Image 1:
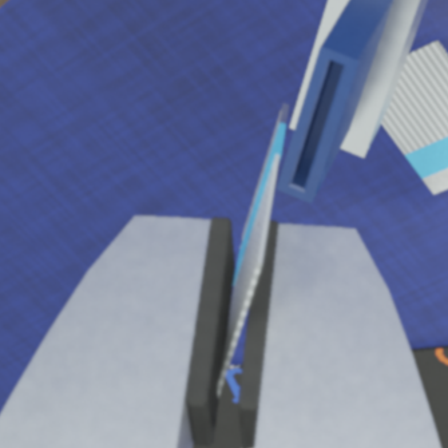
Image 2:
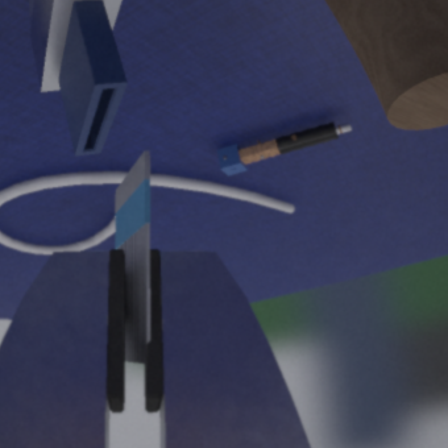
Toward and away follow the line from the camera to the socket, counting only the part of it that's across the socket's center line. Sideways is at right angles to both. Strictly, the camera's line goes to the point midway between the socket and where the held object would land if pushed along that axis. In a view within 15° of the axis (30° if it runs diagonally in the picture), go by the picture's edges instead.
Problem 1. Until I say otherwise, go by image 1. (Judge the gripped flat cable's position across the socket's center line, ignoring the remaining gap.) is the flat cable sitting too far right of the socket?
no

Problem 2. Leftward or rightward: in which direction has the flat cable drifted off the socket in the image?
Leftward

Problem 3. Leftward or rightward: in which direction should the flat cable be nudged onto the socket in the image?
Rightward

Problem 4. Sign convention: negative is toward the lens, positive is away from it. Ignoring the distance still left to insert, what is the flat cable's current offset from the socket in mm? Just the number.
1

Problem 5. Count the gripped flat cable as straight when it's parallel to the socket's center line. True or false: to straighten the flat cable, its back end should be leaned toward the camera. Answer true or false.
false

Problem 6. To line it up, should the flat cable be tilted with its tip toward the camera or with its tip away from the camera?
Tilt it 8° with its tip toward the camera.

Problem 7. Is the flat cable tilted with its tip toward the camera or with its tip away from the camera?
It's tilted 8° with its tip away from the camera.

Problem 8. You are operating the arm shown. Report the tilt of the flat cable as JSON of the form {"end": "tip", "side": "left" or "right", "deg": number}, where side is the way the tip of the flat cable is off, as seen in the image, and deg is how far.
{"end": "tip", "side": "left", "deg": 12}

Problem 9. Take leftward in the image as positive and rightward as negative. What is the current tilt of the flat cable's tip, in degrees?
12°

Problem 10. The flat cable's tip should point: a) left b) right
b

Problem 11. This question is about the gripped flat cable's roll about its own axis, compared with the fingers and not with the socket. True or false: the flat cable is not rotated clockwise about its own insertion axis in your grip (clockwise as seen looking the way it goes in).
False

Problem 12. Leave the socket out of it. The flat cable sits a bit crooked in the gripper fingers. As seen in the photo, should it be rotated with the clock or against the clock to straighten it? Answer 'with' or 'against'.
against

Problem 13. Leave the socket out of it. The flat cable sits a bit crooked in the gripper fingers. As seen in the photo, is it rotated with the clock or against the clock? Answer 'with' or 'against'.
with
